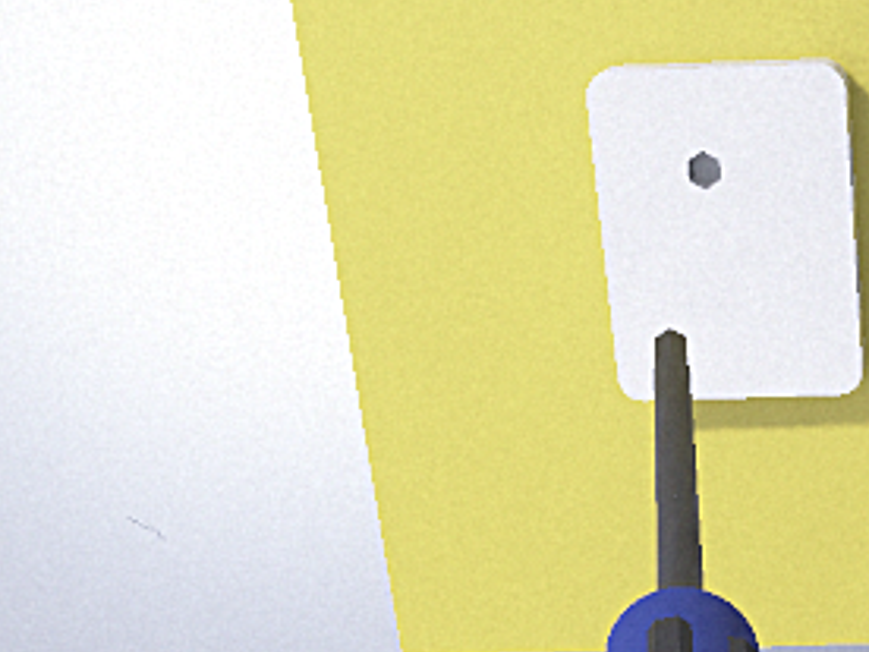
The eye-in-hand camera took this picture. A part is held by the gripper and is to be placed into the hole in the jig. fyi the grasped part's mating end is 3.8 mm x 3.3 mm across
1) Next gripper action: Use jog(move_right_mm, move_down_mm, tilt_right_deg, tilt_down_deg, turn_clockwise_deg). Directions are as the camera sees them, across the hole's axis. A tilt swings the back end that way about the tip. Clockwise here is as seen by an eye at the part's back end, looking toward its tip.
jog(-0.8, -11.6, -8, -3, -2)
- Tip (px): (671, 345)
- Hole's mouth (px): (704, 170)
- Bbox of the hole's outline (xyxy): [687, 152, 721, 189]
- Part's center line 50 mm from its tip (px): (677, 504)
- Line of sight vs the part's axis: 16°
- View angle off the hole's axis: 11°
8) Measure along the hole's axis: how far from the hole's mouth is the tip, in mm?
Can't tell exactly from nearly end-on: roughly 20 to 50 mm. A side view would help.
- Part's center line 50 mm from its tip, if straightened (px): (594, 471)
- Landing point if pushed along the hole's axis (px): (716, 269)
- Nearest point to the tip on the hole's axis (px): (655, 231)
